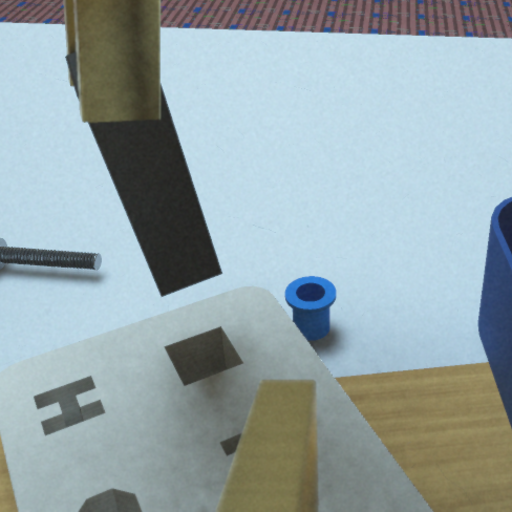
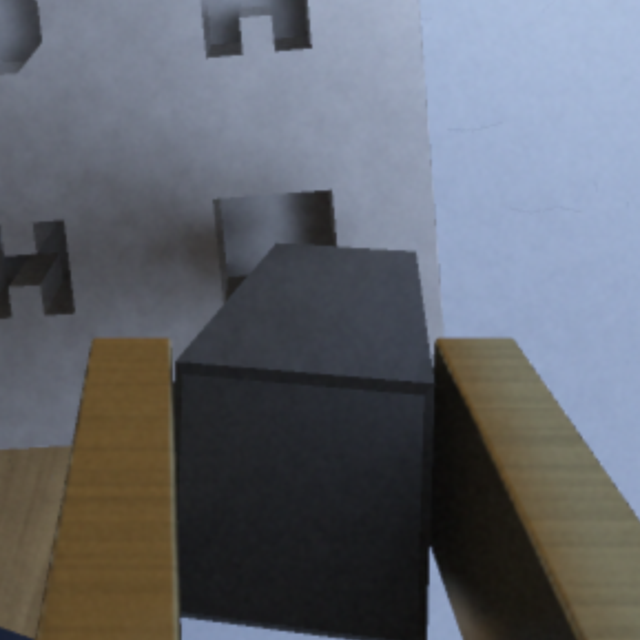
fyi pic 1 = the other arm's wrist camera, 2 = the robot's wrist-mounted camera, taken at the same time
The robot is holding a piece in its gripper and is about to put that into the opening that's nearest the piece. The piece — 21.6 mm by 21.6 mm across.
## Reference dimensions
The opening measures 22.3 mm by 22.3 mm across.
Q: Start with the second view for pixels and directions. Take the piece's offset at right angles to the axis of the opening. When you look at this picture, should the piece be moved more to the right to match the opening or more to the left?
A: left
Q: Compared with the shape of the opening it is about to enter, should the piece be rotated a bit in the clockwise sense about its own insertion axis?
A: No
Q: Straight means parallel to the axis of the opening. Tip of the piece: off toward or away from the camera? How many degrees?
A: Away, 10°
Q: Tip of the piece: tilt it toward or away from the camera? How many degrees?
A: Toward, 10°
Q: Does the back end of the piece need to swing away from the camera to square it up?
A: Yes
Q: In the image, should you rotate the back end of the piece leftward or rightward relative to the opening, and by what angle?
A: Rightward, 5°
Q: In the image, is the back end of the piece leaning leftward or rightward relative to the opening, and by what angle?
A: Leftward, 5°
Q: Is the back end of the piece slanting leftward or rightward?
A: It slants leftward.
